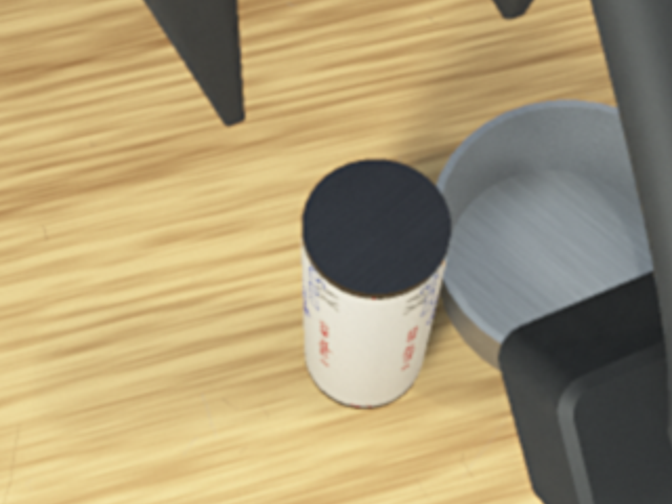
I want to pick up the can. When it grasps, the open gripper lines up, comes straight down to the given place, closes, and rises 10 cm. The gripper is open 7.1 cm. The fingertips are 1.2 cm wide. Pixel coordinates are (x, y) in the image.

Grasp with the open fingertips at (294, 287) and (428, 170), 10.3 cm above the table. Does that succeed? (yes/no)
yes
